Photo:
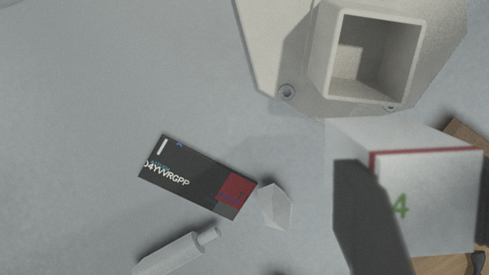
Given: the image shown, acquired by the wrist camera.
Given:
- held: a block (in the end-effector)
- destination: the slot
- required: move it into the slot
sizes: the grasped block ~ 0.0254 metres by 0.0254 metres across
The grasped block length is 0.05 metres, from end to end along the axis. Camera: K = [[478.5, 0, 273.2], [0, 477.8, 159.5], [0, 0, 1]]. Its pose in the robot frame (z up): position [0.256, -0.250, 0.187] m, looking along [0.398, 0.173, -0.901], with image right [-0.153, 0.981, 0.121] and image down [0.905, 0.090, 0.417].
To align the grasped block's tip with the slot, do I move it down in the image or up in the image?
up
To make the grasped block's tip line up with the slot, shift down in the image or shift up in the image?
up
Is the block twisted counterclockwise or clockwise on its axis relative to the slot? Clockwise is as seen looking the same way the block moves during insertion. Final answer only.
counterclockwise
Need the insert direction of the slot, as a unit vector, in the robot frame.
[0.00, 0.00, -1.00]
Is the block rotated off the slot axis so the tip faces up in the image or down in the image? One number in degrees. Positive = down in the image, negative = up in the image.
10
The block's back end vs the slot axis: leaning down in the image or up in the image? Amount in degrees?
up, 10 degrees
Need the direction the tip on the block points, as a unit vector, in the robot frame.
[0.17, 0.02, -0.99]
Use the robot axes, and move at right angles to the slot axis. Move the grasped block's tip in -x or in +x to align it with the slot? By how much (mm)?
-x, 28 mm
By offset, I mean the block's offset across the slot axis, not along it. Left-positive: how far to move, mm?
-6 mm
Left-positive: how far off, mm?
6 mm
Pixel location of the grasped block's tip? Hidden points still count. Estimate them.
(361, 154)
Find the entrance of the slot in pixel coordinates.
(374, 60)
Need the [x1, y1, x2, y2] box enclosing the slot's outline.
[327, 13, 422, 103]
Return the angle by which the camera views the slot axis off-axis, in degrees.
23 degrees
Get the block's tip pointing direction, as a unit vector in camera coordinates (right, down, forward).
[-0.13, -0.26, 0.96]
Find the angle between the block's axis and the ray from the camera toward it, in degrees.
23 degrees
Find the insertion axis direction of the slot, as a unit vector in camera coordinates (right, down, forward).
[-0.12, -0.42, 0.90]
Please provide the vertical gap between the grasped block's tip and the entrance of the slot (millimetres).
14 mm
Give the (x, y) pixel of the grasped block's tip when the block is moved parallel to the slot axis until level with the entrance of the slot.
(350, 138)
